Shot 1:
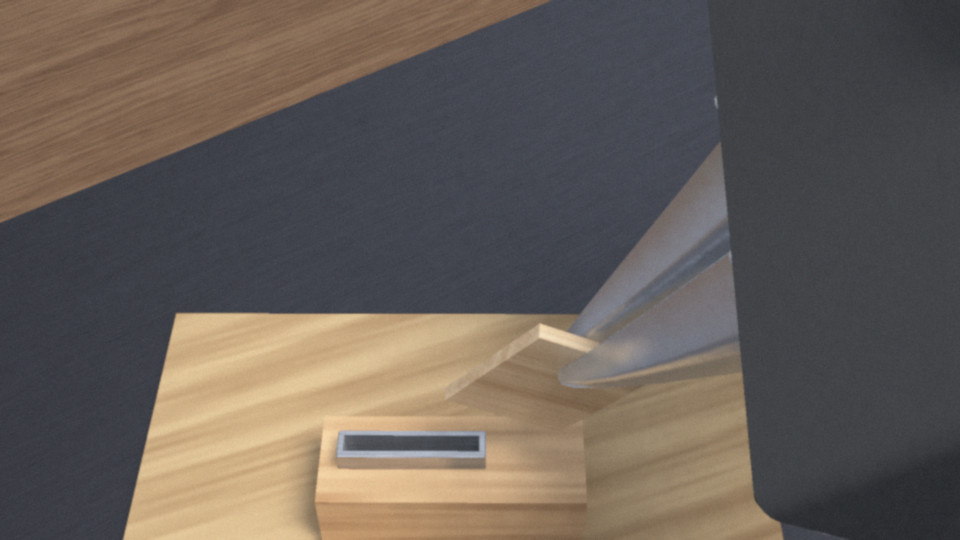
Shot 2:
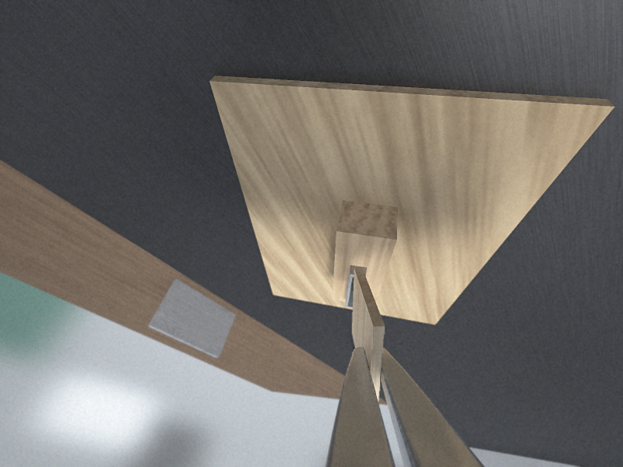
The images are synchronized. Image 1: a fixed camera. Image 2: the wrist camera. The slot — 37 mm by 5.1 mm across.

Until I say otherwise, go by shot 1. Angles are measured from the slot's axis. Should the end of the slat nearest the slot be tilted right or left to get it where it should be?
right

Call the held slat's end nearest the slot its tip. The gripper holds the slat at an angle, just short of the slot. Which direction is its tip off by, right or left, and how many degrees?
Left, 32 degrees

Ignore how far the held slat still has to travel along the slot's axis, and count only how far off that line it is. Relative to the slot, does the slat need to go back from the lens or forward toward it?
Back from the lens, 2.2 mm.

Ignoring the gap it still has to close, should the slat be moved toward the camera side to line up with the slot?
No

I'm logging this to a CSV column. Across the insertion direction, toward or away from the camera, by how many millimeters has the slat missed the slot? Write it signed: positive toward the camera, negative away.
2.2

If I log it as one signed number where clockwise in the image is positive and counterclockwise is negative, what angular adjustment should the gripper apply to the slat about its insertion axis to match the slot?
3°

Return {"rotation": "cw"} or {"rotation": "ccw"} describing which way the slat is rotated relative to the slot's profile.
{"rotation": "ccw"}

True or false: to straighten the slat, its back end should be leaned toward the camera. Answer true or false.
false

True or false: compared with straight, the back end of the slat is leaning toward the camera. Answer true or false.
true

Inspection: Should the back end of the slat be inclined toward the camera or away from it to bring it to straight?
The back end should be inclined 15° away from the camera.

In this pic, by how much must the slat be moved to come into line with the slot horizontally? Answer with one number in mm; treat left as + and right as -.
+24.8 mm

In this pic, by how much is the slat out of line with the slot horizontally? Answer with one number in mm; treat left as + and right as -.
-24.8 mm
